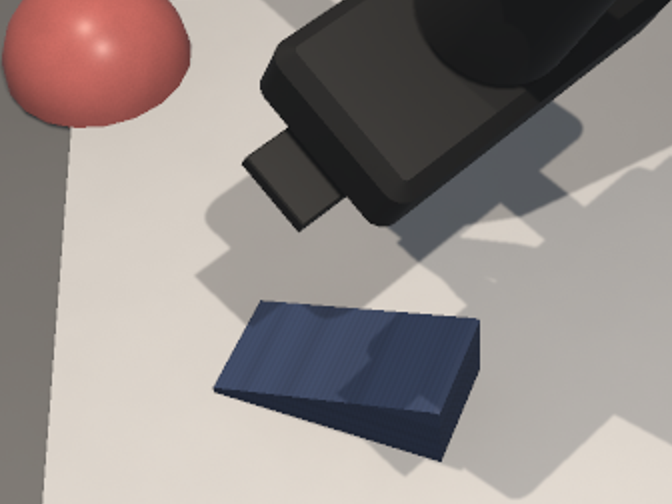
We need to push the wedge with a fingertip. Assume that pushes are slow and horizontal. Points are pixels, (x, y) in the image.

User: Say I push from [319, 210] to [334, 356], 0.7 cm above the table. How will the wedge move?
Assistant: It slides, and turns counterclockwise by about 25° (seen from above).
